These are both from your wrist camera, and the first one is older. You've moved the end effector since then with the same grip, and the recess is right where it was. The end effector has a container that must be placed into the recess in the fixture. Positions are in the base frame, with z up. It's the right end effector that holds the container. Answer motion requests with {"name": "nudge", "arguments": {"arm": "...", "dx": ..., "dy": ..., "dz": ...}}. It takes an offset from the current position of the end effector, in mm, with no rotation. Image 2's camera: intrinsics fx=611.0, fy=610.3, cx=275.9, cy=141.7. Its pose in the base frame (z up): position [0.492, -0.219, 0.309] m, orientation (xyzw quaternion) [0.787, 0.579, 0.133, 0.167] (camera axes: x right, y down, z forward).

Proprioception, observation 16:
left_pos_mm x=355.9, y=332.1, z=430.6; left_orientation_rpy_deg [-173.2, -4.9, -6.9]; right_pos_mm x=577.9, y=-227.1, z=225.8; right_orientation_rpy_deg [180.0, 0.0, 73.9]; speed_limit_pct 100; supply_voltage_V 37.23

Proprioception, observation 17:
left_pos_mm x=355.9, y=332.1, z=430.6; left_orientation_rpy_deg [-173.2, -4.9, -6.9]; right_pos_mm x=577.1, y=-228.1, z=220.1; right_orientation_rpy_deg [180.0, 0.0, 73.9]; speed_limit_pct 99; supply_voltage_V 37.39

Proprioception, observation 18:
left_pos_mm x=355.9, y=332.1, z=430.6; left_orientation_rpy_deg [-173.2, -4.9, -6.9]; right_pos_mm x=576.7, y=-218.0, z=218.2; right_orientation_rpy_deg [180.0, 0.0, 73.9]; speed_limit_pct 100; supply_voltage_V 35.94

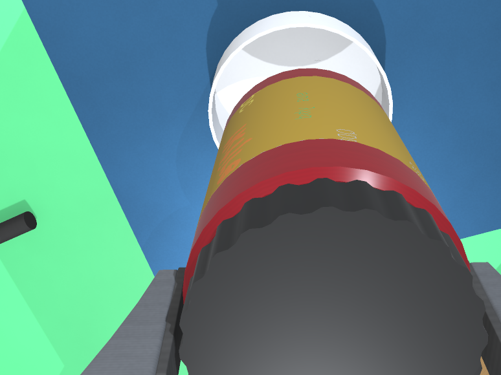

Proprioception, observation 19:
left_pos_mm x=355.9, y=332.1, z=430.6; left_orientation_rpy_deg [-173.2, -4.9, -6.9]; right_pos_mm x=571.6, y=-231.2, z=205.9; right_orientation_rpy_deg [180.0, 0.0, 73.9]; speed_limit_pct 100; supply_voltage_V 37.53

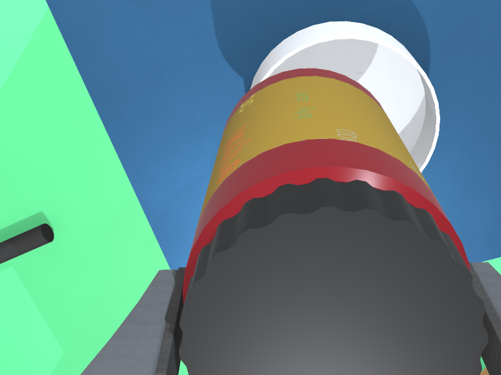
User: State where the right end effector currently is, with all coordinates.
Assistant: x=571.6, y=-231.2, z=205.9
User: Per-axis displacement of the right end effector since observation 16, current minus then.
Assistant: x=-6.3, y=-4.1, z=-19.9
